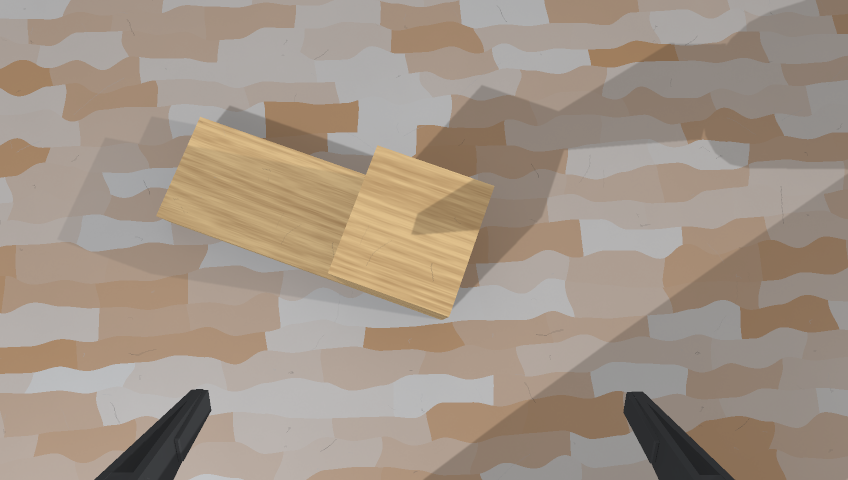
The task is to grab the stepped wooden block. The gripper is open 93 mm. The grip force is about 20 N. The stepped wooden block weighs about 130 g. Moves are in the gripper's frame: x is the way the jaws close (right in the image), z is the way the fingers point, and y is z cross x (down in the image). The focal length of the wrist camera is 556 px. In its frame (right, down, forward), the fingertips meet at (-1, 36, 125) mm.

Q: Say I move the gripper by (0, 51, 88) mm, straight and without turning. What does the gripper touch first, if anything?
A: Nothing
